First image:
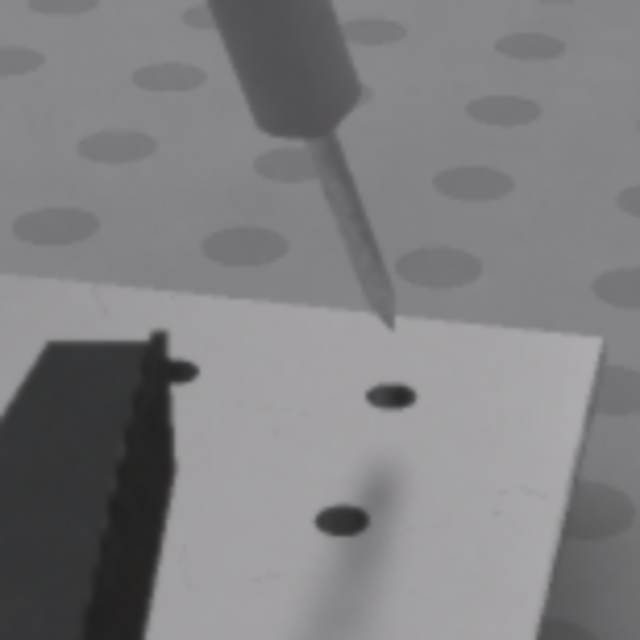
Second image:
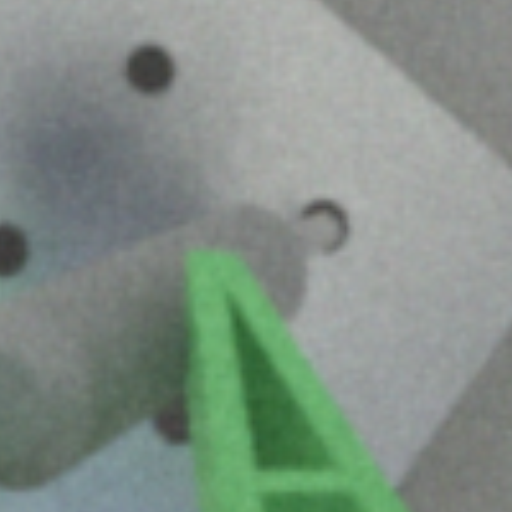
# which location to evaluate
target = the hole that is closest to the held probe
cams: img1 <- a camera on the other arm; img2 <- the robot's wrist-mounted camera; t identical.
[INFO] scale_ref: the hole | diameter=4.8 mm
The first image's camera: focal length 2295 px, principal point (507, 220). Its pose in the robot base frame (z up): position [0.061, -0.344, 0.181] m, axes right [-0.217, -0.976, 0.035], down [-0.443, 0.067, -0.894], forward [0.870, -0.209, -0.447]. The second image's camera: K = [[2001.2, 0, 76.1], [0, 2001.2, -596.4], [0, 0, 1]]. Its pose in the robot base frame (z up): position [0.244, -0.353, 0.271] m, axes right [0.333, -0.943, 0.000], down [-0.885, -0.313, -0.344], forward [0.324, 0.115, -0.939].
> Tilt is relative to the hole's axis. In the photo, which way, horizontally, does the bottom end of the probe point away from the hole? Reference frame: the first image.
Right
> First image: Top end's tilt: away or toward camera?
toward
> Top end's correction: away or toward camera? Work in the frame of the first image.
away
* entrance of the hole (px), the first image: (391, 396)
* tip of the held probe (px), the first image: (392, 329)
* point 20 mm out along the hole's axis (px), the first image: (394, 207)
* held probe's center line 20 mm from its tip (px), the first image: (333, 172)
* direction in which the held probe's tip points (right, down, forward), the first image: [0.23, 0.72, 0.65]
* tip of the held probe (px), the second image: (335, 223)
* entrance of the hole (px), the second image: (324, 226)
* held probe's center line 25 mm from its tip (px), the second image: (259, 264)
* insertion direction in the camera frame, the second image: [0.00, 0.34, 0.94]
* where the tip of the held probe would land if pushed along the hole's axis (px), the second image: (326, 220)
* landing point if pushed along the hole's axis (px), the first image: (391, 393)
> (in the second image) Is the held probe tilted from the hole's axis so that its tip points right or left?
right
